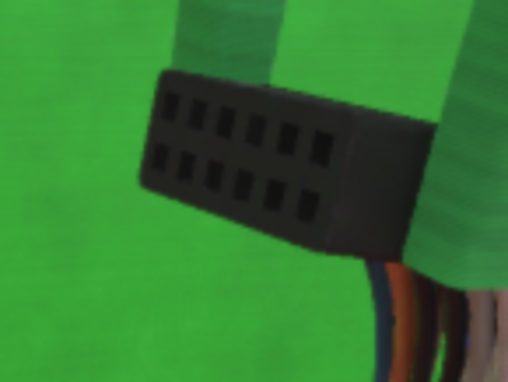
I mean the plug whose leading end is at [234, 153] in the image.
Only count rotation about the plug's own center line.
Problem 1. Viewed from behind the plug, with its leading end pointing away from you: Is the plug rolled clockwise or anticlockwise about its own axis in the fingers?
Clockwise
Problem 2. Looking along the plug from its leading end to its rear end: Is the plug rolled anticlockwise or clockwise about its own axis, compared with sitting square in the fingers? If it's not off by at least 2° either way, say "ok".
Anticlockwise
